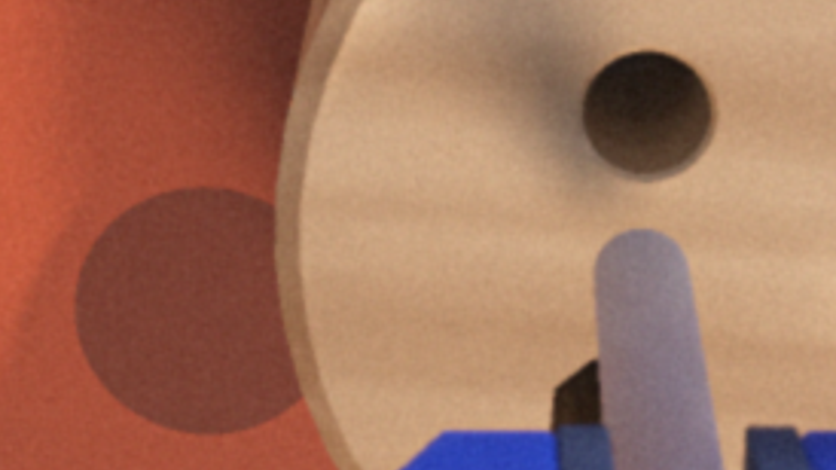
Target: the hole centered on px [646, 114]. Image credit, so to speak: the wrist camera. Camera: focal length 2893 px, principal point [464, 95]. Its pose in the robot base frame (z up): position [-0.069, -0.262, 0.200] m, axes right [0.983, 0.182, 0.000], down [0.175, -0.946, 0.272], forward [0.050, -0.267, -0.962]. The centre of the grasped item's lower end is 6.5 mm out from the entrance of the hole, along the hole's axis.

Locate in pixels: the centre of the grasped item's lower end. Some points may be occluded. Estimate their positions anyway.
[641, 274]
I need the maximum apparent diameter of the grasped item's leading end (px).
97 px
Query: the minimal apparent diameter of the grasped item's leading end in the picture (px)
91 px
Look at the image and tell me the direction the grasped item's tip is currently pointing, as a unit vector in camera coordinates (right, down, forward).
[0.02, -0.26, 0.96]
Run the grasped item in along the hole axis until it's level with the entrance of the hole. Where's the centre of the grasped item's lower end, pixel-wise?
[634, 239]
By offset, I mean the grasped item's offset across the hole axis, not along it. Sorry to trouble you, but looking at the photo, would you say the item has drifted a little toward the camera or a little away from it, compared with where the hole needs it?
away
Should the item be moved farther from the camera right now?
No
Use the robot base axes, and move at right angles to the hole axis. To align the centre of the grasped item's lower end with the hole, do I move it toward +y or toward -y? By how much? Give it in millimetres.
+y, 8 mm
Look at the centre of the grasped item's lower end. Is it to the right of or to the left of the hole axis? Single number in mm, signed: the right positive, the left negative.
-2
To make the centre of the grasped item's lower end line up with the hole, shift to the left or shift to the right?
right
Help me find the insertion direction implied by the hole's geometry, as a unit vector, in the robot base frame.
[0.00, 0.00, -1.00]
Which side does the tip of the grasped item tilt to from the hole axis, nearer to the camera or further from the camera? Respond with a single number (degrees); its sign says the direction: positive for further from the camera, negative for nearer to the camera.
0.7
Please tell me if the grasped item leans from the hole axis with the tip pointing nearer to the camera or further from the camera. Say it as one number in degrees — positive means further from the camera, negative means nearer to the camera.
0.7
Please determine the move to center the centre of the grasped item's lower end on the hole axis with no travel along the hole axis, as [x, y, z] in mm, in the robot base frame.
[-0.9, 7.9, 0.0]
